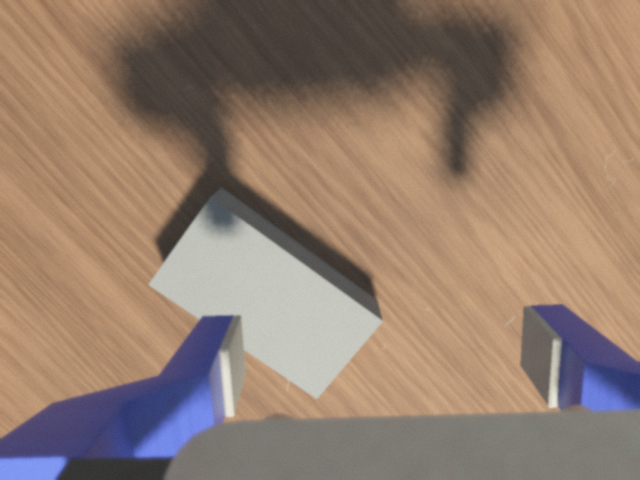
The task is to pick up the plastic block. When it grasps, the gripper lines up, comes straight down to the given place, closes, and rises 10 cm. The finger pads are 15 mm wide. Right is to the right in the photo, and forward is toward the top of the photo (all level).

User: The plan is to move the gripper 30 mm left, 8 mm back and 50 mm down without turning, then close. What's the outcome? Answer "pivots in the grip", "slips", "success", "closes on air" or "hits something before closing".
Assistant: hits something before closing

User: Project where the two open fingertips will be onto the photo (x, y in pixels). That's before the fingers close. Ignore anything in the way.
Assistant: (172, 296) and (368, 289)

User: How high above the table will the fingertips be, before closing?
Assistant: 8 mm
